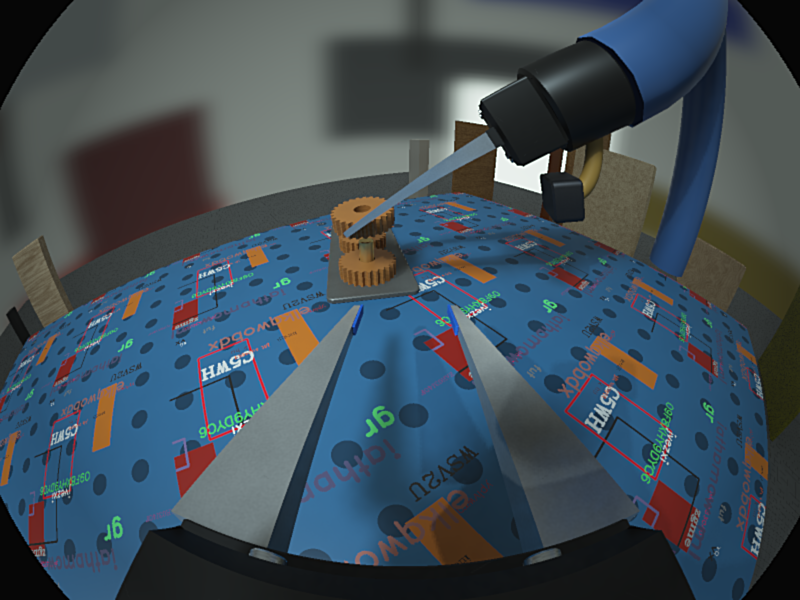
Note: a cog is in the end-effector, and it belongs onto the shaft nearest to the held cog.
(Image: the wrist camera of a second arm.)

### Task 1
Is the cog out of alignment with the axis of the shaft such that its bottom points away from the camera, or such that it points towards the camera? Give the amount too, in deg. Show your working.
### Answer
If it were straight, the cog would be seen about 72° from end-on
It's seen about 63° from end-on
Its top leans 72 - 63 = 9° towards the camera, so its bottom points away from the camera
=> away, 9 degrees
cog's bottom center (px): [364, 223]
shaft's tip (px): [365, 239]
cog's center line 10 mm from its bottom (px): [362, 213]
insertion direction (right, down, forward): [-0.01, 0.82, 0.57]
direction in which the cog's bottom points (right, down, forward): [0.04, 0.72, 0.70]
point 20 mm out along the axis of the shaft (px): [364, 218]
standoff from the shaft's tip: 16.1 mm
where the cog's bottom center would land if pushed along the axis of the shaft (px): [365, 240]
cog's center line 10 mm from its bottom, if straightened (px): [363, 212]
